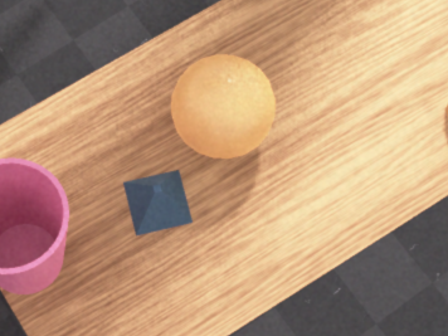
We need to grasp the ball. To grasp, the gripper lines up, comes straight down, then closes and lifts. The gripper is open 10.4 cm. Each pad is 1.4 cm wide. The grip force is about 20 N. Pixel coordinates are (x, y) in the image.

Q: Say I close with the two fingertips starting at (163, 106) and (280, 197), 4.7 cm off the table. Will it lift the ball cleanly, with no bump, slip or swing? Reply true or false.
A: false
